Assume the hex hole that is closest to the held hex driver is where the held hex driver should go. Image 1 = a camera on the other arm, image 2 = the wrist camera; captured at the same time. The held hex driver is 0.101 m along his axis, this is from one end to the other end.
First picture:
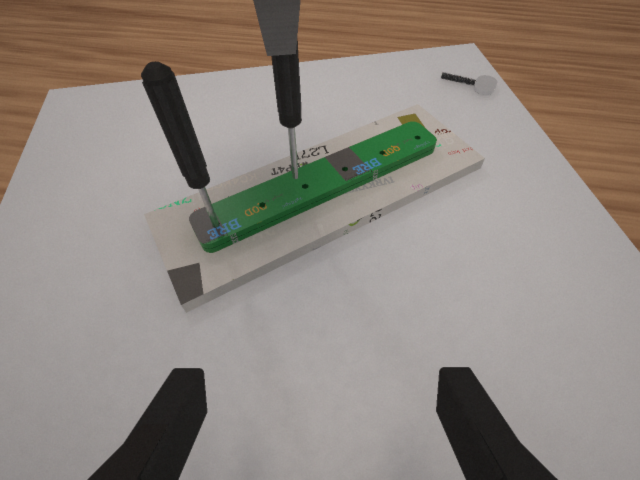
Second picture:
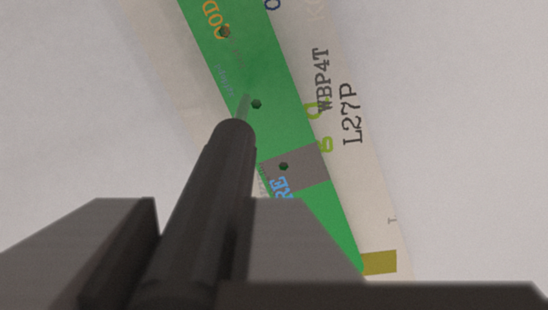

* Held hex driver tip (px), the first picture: (295, 177)
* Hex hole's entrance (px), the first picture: (305, 186)
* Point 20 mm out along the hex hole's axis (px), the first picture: (303, 162)
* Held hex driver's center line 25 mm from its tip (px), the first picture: (292, 144)
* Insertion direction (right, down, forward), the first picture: [0.02, 0.58, 0.81]
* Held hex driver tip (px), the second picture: (246, 98)
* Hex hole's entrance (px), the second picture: (256, 104)
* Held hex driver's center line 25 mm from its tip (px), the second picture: (239, 120)
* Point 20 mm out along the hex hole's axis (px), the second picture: (253, 119)
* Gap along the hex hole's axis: 12 mm
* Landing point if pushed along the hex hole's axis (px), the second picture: (248, 90)
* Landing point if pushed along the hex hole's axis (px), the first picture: (297, 190)

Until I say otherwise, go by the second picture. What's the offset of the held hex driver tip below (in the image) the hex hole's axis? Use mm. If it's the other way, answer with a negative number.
-5

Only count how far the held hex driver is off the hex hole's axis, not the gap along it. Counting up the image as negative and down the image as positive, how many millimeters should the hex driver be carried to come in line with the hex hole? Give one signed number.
+5 mm

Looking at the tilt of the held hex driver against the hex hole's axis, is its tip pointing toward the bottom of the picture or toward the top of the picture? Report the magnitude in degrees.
1° up

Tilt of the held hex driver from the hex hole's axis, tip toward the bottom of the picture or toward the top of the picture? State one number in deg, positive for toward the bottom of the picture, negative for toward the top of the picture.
-1

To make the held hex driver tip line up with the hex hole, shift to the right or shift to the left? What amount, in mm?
3 mm right

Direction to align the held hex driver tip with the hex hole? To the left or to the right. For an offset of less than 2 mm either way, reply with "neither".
Right

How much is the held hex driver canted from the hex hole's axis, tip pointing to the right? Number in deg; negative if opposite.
1
